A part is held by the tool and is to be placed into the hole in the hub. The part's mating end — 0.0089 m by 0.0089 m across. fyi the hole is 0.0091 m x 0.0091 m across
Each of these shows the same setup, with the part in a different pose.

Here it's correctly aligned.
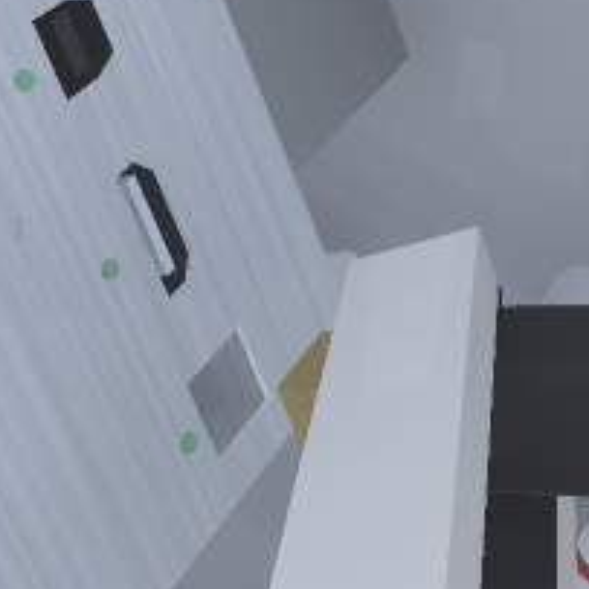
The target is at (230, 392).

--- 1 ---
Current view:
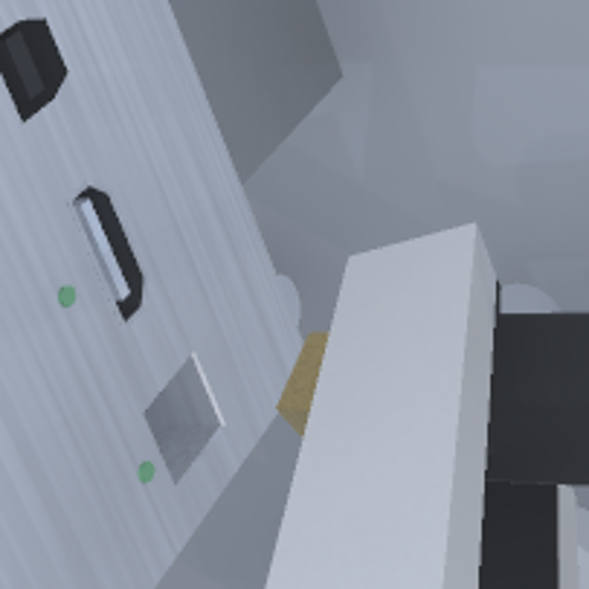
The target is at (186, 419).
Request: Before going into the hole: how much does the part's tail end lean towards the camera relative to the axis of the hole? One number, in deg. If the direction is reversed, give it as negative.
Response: 4
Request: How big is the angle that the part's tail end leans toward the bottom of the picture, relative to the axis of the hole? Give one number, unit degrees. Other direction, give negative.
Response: 2
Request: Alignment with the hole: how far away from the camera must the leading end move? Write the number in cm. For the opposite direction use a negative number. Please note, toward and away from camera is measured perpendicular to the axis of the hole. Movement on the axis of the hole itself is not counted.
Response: -0.3
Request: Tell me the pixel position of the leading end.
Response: (312, 394)
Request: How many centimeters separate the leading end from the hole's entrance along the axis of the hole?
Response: 1.4 cm

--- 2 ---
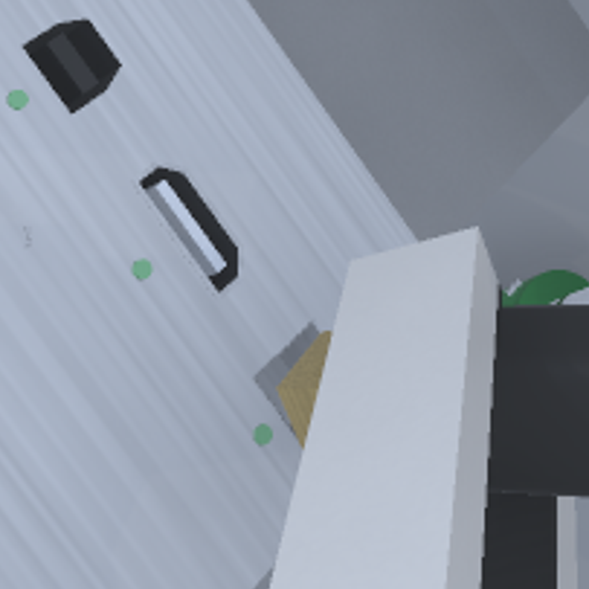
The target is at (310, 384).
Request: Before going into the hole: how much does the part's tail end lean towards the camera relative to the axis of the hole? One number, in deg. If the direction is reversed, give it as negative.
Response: -20
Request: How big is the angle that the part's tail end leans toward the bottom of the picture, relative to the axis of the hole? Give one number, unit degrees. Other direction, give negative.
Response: 12
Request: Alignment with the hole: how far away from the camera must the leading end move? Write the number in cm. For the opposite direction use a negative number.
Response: 0.2
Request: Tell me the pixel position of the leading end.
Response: (312, 394)
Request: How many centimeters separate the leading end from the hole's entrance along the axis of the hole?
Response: 0.4 cm

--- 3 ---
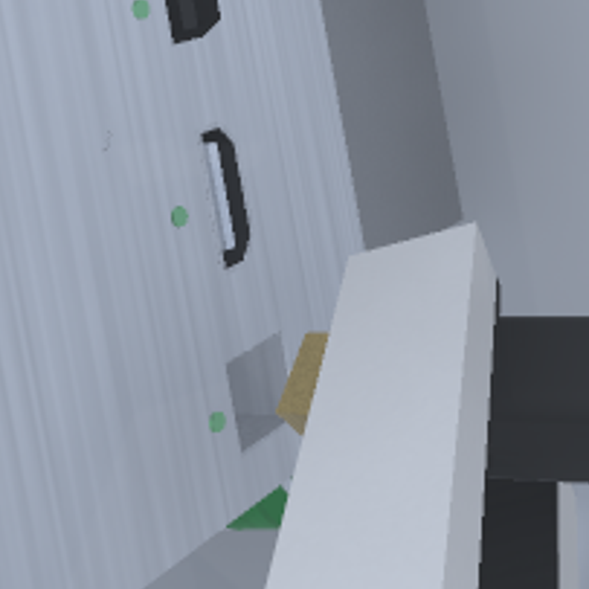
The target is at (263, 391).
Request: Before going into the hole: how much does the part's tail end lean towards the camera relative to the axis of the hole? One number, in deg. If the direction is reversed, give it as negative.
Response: 0
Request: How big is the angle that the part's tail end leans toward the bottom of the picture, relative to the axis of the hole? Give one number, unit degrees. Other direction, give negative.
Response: 0
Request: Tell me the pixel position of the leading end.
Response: (311, 393)
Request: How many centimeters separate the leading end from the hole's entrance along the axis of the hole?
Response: 0.6 cm

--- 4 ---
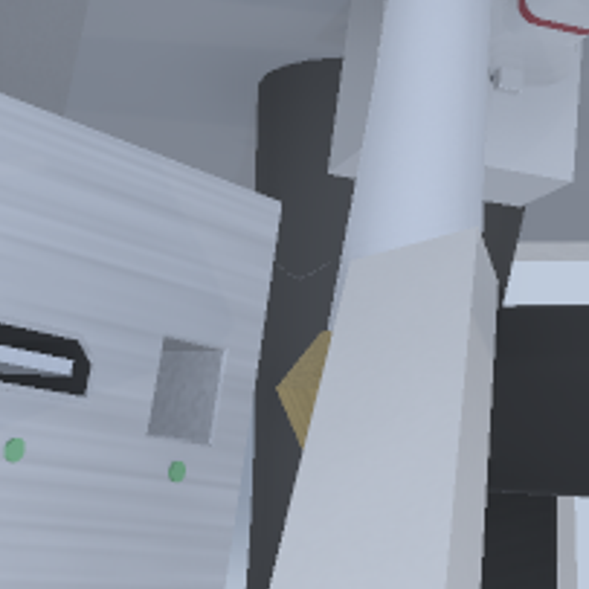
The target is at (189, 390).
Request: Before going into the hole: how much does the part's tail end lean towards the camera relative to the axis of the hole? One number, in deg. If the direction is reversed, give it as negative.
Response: 0
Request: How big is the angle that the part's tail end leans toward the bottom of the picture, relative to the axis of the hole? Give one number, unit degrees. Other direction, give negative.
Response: 0
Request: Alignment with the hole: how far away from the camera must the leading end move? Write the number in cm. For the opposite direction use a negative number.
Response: -0.8
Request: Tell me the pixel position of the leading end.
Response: (312, 394)
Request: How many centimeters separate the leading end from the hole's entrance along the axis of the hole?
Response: 0.9 cm

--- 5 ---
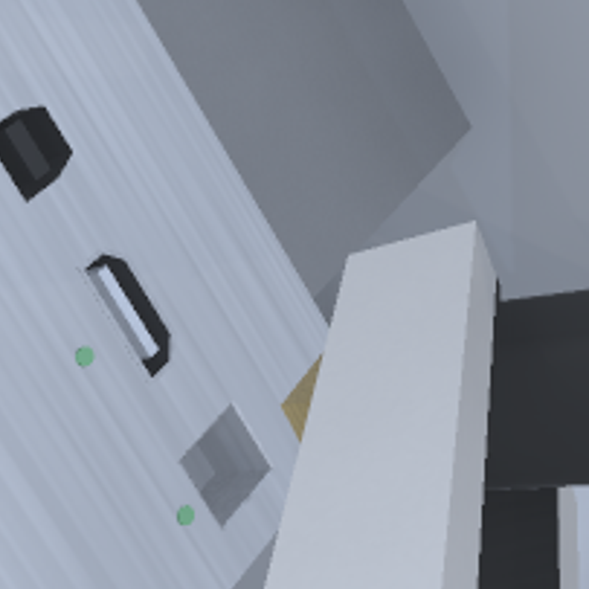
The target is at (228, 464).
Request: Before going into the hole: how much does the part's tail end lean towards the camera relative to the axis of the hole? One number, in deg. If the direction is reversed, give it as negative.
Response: -7
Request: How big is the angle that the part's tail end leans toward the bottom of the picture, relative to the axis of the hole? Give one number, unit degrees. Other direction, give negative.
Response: 1
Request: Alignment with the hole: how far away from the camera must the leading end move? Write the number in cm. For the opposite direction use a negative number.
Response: 0.3
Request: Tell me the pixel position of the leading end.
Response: (319, 411)
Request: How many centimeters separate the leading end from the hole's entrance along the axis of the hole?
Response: 1.9 cm

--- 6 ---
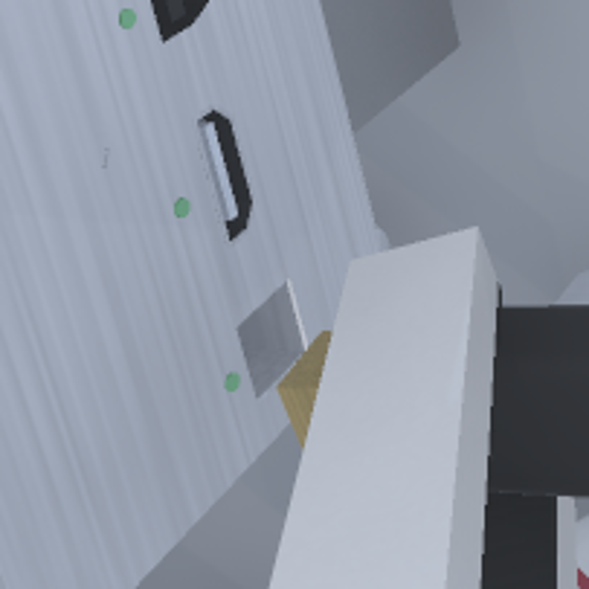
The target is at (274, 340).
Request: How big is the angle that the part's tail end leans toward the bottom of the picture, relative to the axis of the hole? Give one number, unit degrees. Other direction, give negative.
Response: -6
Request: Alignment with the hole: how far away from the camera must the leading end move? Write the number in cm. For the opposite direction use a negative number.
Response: 0.6
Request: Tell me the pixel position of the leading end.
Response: (312, 393)
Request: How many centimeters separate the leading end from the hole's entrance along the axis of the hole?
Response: 1.1 cm

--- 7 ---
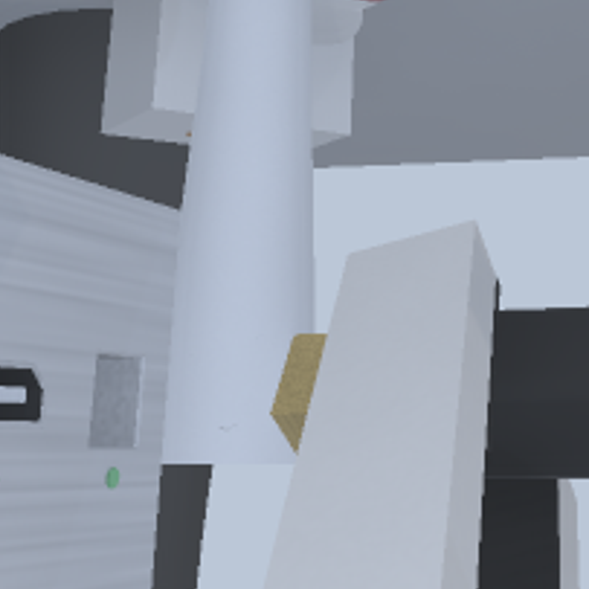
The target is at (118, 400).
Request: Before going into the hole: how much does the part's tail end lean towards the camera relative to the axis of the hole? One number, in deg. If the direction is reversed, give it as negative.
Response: 0
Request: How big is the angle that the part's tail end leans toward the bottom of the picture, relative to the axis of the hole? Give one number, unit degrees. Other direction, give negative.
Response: 0
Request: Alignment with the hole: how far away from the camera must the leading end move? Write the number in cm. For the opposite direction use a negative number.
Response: 0.4
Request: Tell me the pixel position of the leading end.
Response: (296, 398)
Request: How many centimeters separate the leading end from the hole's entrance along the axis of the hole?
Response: 2.2 cm
